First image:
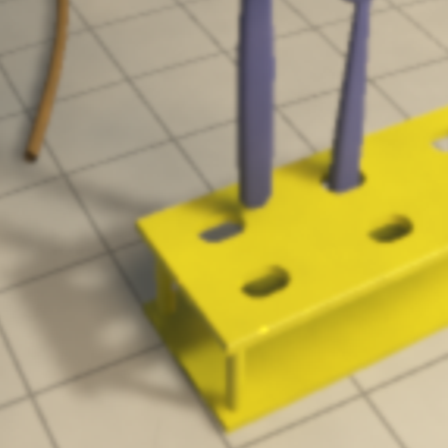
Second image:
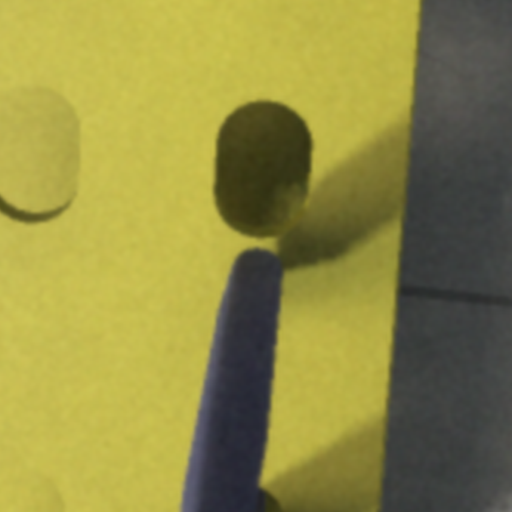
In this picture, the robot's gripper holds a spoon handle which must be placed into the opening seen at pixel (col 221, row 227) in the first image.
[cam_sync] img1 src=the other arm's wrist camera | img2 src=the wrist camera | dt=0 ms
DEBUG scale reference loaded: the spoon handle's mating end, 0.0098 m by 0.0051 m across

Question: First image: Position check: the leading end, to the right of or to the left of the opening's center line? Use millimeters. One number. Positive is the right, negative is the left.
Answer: 9.3
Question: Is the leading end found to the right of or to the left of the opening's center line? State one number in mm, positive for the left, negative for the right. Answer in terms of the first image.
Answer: -9.3
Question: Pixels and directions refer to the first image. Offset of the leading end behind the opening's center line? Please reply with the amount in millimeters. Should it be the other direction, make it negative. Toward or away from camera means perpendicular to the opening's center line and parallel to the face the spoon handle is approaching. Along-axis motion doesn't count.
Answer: 5.2
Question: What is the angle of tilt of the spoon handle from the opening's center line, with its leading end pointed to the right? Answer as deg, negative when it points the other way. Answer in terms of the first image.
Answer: 1
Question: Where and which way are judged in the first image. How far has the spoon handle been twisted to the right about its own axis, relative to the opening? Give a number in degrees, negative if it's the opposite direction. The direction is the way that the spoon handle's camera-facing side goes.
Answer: -13
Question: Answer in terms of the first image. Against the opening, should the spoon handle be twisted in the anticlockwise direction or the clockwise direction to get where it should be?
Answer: anticlockwise
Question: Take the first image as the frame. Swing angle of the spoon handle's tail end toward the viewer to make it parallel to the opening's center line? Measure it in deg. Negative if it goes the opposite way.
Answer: -2
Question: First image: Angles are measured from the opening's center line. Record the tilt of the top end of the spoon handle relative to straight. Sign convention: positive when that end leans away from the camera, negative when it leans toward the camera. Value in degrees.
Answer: -2°
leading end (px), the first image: (255, 205)
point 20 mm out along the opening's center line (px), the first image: (221, 172)
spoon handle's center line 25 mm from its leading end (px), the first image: (255, 136)
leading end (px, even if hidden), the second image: (252, 282)
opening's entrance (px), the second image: (263, 170)
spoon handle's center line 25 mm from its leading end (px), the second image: (239, 365)
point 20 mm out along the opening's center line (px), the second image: (257, 228)
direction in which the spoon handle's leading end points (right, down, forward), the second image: [0.02, -0.20, 0.98]
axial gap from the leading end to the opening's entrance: 3.9 mm
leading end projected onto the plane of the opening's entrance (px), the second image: (253, 270)
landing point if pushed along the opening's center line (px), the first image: (254, 215)
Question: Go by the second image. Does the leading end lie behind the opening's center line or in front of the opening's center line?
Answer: behind
